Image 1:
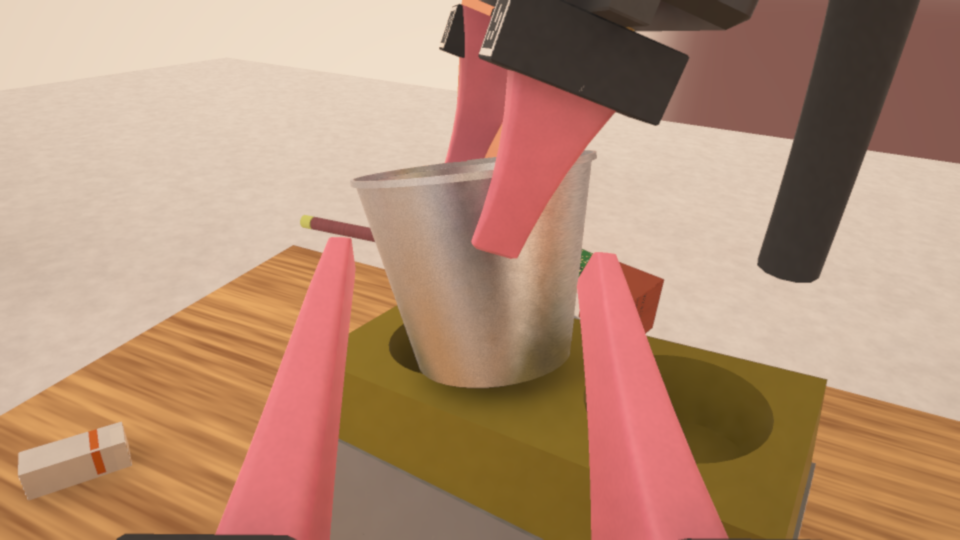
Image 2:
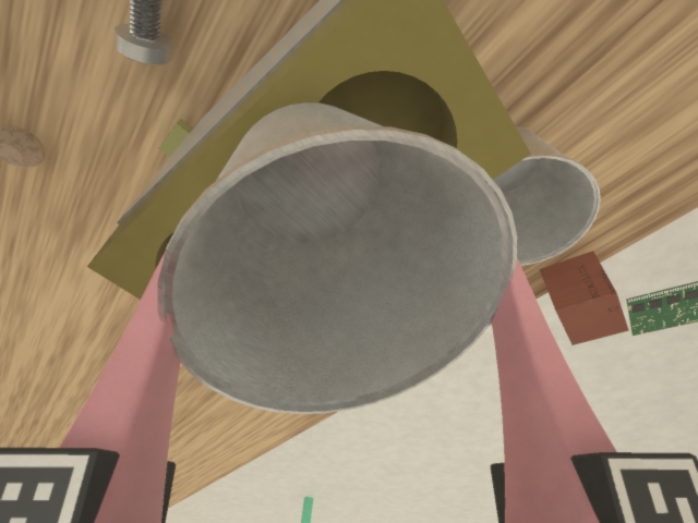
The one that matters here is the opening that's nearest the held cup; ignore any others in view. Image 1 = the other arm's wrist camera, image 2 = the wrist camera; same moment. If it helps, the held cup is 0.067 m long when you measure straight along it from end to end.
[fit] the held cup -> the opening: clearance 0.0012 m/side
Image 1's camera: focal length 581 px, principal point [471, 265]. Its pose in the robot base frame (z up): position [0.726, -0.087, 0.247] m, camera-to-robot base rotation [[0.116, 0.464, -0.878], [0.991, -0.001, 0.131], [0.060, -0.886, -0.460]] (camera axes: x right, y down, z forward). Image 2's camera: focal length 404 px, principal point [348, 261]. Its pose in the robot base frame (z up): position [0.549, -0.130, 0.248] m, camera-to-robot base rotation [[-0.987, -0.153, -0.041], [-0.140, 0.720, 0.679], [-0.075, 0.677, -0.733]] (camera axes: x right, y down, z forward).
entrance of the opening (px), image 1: [459, 337]
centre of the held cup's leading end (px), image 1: [494, 354]
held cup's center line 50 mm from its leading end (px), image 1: [478, 215]
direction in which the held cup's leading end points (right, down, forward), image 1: [0.11, 0.97, 0.22]
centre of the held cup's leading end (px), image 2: [309, 180]
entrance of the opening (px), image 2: [379, 155]
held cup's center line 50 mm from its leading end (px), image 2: [336, 262]
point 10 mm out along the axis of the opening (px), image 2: [382, 166]
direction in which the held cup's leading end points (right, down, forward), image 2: [-0.22, -0.58, 0.78]
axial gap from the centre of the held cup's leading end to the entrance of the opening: 5 mm
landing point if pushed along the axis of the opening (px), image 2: [310, 174]
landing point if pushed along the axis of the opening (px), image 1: [494, 366]

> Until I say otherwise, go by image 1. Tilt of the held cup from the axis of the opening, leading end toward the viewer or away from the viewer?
toward

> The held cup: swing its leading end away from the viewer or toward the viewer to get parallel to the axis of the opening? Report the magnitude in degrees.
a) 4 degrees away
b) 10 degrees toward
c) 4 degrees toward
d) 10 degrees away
d

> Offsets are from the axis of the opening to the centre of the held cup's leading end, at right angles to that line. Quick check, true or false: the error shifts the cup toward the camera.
True

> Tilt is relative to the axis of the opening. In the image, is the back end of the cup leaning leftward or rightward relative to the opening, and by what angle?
Leftward, 2°

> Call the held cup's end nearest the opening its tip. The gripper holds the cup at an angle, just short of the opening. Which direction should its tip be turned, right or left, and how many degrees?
Left, 2 degrees

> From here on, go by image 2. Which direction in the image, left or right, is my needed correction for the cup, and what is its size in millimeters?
Right, 25 mm
